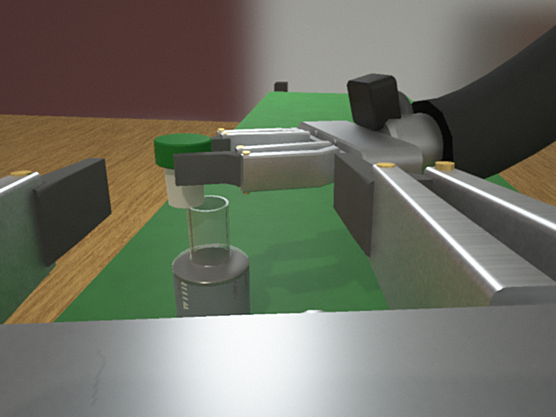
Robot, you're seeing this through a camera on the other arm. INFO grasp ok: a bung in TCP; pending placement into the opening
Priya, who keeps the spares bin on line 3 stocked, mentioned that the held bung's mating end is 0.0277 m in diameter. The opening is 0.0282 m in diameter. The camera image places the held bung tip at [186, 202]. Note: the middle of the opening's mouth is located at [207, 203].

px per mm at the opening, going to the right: 1.3

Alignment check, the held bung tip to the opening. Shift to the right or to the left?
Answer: right

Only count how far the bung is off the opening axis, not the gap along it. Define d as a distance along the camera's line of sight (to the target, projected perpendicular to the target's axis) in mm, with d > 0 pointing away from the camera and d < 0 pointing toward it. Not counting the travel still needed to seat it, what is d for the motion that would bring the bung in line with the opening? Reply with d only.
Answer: 14.9

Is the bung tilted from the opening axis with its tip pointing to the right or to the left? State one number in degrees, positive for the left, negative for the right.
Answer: +1.3

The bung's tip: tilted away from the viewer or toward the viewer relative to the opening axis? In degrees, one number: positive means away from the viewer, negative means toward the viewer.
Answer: -2.0
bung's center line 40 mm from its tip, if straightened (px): [182, 147]
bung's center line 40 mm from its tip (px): [183, 147]
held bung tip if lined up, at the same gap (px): [207, 193]
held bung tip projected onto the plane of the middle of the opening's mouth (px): [187, 212]
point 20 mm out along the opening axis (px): [206, 178]
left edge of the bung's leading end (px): [168, 202]
